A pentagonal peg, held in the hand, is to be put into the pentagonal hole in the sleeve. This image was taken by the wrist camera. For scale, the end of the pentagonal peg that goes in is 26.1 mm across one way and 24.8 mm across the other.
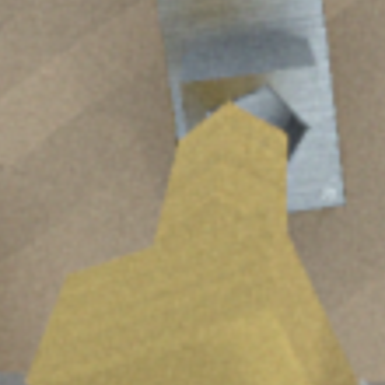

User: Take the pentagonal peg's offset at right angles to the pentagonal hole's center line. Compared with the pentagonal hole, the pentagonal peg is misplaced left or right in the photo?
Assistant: Left
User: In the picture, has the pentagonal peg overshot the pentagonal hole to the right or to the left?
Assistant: It has overshot to the left.
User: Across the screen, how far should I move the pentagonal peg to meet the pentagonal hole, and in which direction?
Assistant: 6.0 mm to the right
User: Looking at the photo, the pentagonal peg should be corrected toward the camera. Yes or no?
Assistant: No
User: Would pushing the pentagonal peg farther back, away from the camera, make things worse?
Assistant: No
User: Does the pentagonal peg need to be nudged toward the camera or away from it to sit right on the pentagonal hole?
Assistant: Away from it
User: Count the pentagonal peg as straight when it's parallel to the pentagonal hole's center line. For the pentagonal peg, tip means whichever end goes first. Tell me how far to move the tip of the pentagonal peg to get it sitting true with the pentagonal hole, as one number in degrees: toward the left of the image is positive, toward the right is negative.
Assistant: 3.6°
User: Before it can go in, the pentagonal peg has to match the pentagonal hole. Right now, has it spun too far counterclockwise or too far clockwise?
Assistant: counterclockwise
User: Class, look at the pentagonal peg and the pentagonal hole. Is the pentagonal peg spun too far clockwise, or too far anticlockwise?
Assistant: anticlockwise
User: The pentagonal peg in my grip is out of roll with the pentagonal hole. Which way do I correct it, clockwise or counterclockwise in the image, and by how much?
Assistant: Clockwise, by 16.1°.
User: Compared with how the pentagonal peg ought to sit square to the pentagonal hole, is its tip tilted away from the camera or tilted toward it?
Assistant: Toward it
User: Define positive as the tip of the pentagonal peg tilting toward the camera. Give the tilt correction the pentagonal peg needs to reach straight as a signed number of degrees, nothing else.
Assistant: -4.4
